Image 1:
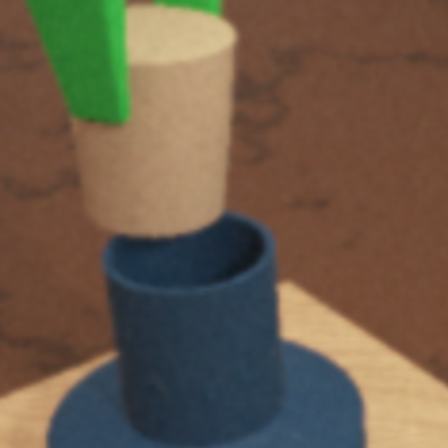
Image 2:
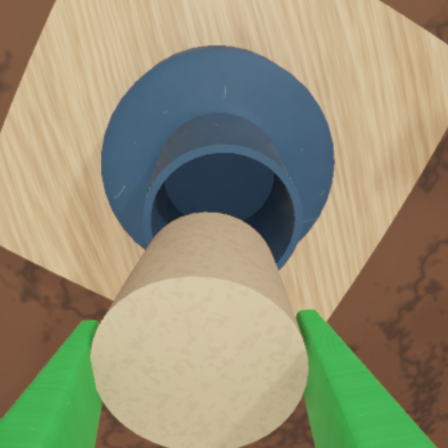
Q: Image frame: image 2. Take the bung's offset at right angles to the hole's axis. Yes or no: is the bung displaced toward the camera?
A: No

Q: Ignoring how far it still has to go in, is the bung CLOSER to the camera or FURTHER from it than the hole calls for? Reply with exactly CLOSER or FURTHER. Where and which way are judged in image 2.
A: FURTHER

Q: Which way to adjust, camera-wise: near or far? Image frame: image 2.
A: Near.

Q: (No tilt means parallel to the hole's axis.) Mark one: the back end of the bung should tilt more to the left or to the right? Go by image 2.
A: right

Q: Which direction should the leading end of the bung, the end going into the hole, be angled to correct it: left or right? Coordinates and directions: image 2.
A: left

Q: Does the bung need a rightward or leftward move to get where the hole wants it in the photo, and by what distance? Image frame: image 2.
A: Rightward, 3.8 mm

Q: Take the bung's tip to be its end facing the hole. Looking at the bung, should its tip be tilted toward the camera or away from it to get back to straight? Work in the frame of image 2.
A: toward

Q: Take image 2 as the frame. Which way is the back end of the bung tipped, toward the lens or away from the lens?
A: Toward the lens
